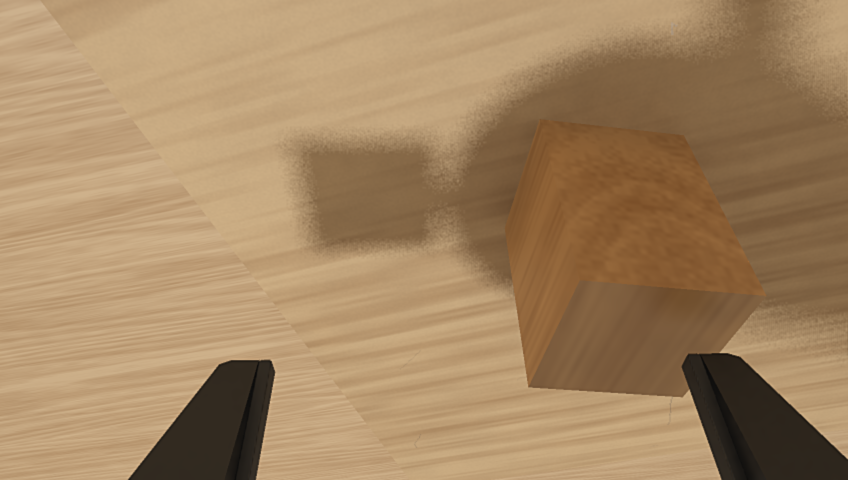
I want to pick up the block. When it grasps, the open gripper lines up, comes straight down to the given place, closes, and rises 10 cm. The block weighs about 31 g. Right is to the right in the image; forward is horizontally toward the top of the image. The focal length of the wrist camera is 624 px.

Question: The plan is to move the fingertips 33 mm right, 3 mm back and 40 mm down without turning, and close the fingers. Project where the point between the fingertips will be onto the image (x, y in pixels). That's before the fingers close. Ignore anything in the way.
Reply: [607, 218]

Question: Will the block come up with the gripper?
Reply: Yes

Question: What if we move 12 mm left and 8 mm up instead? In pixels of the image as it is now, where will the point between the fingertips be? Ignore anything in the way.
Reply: [411, 403]

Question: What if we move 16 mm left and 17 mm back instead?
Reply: [390, 409]
